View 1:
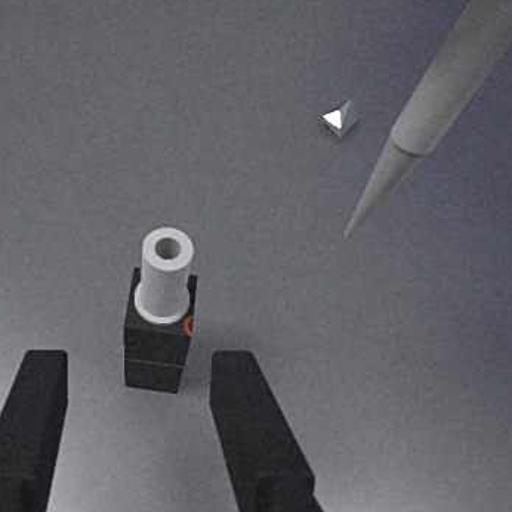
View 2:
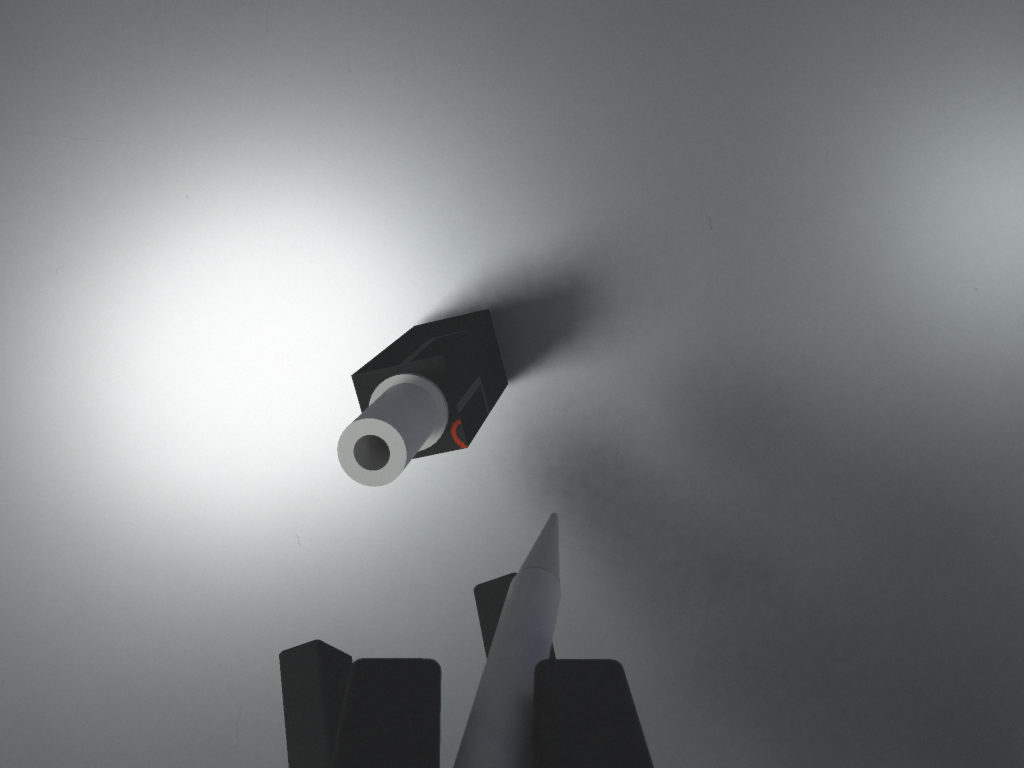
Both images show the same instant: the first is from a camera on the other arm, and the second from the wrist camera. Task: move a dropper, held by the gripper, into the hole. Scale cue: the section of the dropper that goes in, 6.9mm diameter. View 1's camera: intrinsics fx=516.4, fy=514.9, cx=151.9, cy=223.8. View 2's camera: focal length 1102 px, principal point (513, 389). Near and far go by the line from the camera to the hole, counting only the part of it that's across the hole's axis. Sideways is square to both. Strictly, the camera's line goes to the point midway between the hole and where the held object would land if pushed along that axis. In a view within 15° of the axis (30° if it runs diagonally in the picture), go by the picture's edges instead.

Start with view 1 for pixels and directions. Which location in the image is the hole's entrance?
(167, 248)
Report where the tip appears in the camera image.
(347, 235)
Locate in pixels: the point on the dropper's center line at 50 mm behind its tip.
(478, 40)
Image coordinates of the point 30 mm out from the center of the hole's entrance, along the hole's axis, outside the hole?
(175, 180)
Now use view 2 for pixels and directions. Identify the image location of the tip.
(554, 516)
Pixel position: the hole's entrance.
(371, 452)
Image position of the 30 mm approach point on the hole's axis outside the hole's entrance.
(325, 502)
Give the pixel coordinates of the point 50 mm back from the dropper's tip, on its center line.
(518, 656)
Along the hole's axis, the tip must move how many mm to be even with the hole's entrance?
30.7 mm
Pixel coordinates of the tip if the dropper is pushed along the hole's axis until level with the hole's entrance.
(571, 462)
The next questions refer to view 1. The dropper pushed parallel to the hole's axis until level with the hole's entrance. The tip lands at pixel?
(307, 298)
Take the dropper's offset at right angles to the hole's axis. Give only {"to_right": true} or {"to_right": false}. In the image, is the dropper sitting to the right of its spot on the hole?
{"to_right": true}
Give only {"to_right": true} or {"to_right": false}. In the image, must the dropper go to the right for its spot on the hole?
{"to_right": false}
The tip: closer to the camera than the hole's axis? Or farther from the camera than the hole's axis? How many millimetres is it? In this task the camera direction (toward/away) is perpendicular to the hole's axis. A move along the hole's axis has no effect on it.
closer, 0.3 mm
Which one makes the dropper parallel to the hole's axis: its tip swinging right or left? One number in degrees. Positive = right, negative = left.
1
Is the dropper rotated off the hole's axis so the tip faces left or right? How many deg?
left, 1°
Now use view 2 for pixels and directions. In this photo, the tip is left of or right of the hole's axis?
right
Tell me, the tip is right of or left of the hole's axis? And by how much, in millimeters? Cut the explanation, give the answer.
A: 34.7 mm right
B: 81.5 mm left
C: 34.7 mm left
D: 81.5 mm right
A
